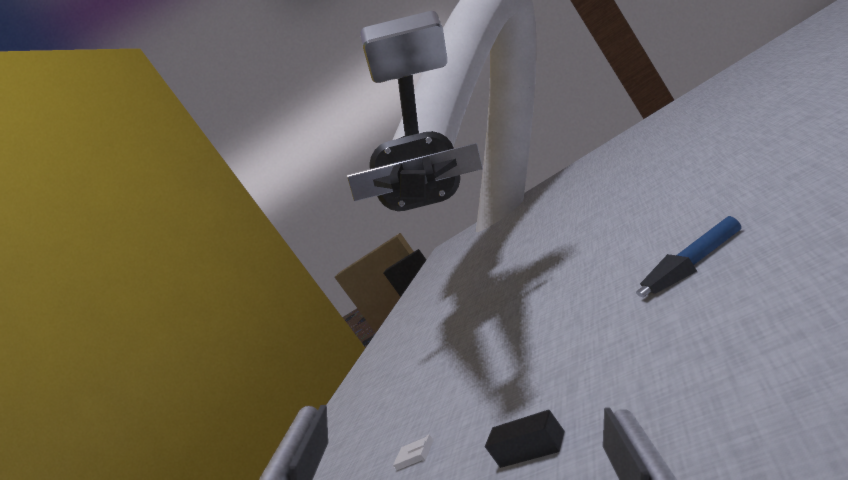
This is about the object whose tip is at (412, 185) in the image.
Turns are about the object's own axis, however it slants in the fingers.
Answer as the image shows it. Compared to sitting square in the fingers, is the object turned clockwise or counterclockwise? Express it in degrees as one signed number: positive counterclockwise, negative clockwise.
-15

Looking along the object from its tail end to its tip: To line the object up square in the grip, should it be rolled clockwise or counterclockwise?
clockwise
